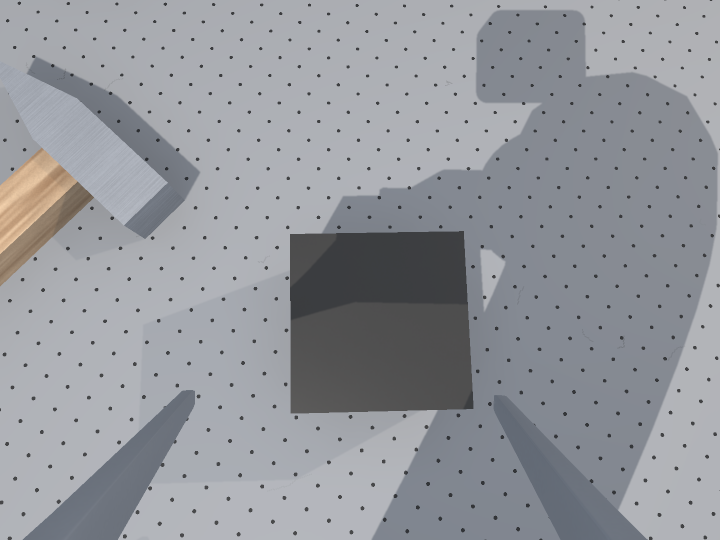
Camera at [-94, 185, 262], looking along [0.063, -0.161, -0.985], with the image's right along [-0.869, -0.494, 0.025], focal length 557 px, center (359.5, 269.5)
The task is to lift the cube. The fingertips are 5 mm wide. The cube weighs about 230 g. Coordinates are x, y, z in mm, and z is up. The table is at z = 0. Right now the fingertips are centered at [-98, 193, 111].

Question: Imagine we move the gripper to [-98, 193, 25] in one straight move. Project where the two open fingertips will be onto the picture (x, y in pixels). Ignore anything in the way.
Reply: [250, 385] and [439, 389]

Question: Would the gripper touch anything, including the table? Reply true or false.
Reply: true

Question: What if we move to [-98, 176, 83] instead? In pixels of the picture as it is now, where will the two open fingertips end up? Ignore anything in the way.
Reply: [246, 346] and [493, 350]

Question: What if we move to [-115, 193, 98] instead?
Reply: [257, 424] and [533, 428]

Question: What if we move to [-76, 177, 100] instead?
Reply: [169, 309] and [442, 315]

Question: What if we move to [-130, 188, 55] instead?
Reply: [318, 423] and [536, 426]

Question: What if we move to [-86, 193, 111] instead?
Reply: [157, 374] and [455, 379]

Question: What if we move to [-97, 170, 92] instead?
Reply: [249, 324] and [508, 329]

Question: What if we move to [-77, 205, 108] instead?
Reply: [107, 397] and [402, 402]
